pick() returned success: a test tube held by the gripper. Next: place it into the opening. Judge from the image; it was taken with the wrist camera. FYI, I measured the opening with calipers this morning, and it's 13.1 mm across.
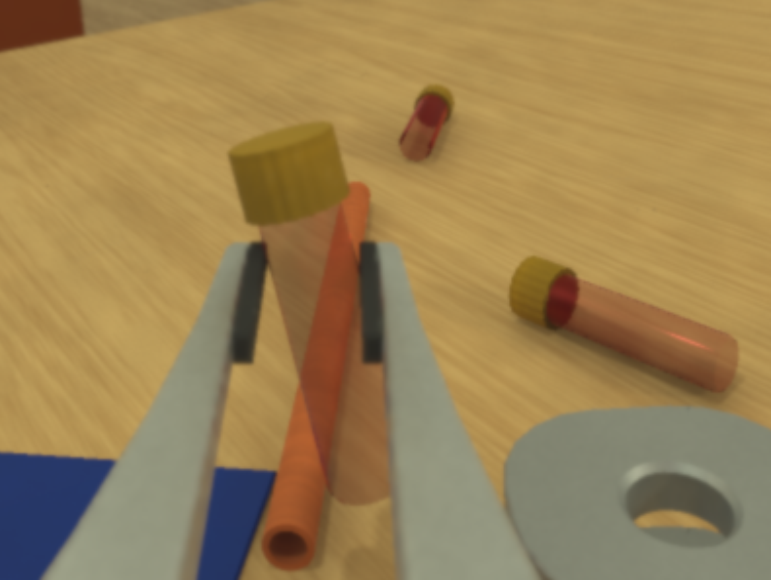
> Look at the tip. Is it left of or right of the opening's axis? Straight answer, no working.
left
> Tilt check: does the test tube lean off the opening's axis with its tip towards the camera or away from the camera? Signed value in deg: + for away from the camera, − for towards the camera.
-7
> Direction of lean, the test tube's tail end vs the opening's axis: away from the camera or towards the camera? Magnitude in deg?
away, 7°
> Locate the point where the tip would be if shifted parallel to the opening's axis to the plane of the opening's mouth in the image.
(371, 498)
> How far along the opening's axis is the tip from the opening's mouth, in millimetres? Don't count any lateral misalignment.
2 mm
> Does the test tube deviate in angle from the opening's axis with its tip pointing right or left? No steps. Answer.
right
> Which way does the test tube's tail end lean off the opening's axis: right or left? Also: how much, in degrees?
left, 12°
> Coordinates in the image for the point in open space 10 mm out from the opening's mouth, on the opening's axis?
(678, 431)
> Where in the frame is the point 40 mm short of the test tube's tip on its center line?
(293, 186)
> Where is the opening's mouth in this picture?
(679, 501)
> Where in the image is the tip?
(370, 481)
